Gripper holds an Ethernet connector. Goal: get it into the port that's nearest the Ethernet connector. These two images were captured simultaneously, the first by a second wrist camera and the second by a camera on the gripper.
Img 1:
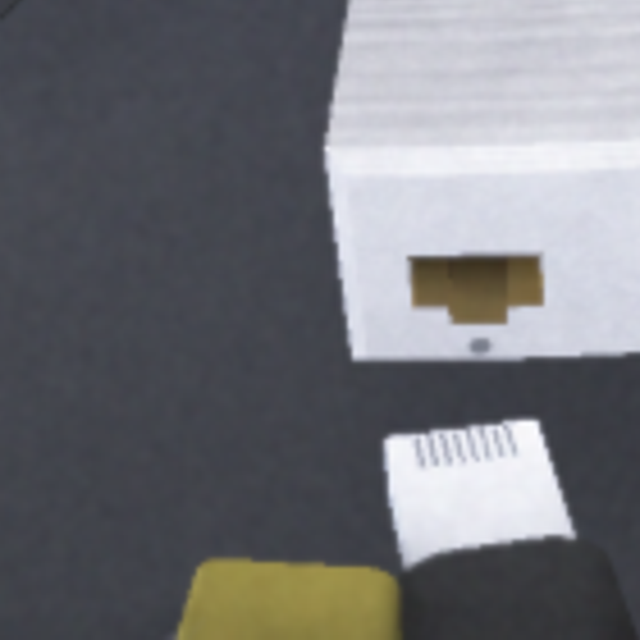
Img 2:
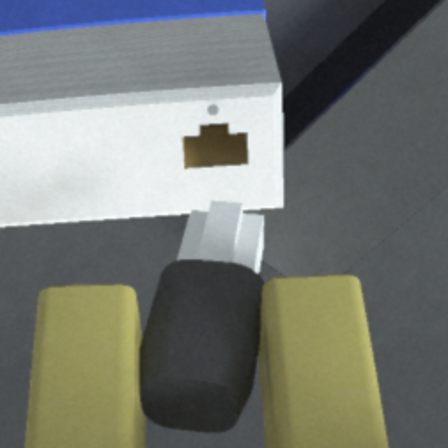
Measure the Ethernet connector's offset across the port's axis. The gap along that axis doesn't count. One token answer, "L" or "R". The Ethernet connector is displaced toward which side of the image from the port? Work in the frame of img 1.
L

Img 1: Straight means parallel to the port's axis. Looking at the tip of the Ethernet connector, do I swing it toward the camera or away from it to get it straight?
Toward

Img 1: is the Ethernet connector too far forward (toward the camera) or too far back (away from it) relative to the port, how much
too far forward, 1.3 mm

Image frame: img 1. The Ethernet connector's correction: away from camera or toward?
Away from the camera.

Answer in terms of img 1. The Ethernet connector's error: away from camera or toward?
Toward the camera.

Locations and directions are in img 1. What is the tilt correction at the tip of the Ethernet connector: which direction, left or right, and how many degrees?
Right, 11°

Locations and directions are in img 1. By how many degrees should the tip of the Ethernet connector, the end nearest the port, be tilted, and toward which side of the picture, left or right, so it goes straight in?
11° to the right
